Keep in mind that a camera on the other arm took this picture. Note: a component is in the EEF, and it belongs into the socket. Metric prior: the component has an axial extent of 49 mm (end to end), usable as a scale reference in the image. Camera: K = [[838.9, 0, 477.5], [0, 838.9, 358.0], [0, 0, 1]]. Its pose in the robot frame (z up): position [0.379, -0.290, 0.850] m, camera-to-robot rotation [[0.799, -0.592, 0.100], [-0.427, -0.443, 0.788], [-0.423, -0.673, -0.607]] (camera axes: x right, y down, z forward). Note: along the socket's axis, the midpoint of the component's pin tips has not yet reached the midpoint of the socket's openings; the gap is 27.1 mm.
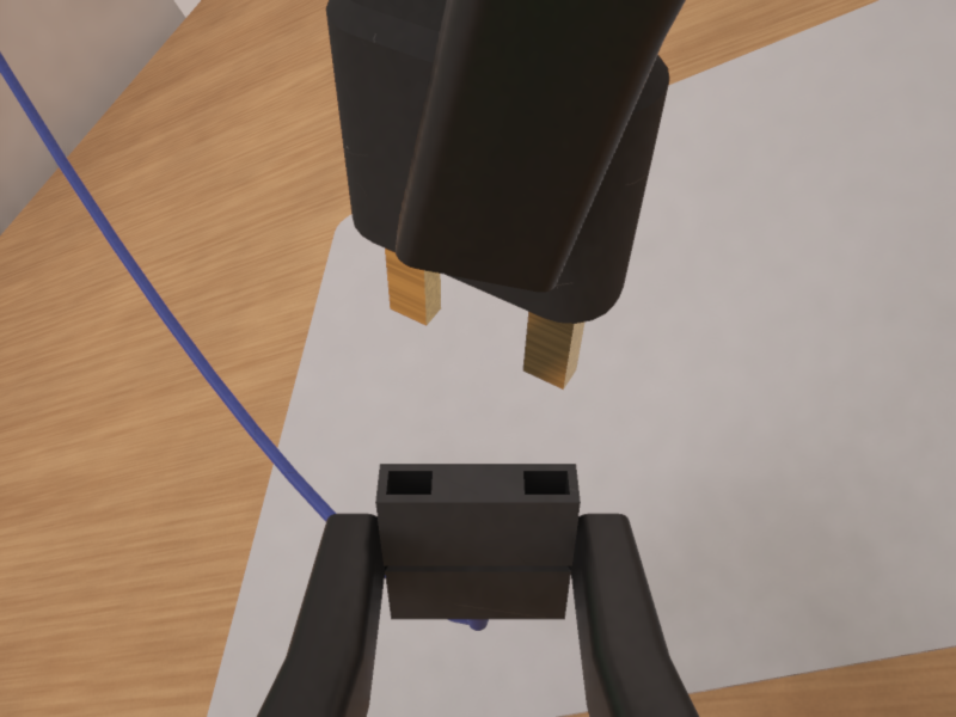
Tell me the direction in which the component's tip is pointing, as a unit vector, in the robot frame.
[-0.31, 0.34, -0.89]
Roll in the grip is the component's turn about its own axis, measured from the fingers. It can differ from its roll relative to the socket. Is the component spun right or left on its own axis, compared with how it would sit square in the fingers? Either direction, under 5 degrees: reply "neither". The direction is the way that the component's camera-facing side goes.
left
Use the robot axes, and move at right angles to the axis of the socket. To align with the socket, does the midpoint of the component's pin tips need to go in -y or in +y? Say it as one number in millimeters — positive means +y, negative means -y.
-3.1
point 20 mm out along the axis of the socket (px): (478, 394)
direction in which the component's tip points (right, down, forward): [-0.02, 0.63, 0.78]
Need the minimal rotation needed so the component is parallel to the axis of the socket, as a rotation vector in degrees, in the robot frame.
[-7, 3, 4]
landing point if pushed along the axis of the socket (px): (480, 464)
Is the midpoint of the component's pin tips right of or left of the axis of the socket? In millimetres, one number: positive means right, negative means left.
0.4
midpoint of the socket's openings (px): (478, 482)
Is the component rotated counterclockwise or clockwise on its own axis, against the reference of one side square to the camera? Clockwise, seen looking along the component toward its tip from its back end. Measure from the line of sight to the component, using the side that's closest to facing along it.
clockwise
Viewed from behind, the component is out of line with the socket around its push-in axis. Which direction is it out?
Clockwise
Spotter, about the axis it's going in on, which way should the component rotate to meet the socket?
Counterclockwise
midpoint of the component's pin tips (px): (480, 341)
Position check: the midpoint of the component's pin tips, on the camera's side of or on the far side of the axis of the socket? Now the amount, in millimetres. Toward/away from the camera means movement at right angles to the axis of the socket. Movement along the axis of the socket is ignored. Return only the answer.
3.7 mm to the far side
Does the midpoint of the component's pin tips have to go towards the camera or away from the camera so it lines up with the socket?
towards
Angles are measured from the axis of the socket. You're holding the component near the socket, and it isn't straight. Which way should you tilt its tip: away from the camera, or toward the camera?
toward
